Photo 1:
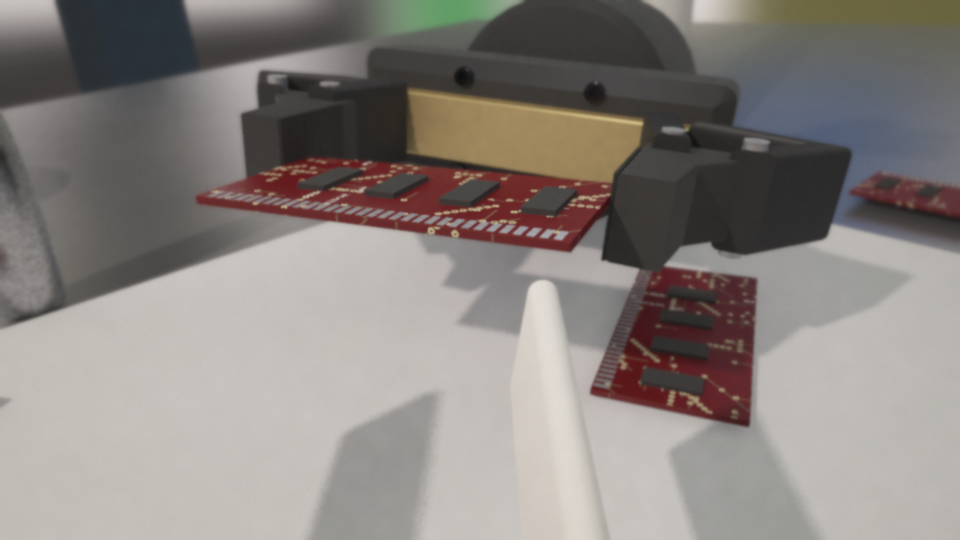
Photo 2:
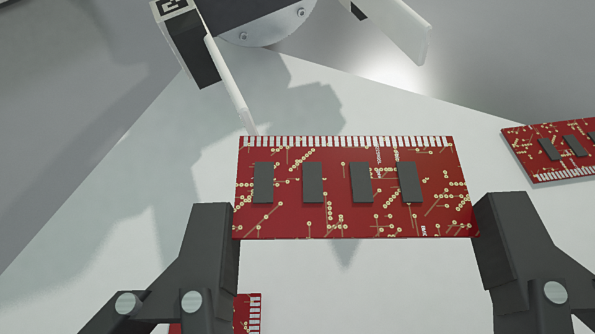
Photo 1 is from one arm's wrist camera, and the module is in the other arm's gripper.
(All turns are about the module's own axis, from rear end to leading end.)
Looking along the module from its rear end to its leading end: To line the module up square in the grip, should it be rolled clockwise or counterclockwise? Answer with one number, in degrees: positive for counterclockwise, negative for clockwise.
5
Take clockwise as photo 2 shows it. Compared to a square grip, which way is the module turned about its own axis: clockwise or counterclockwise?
clockwise
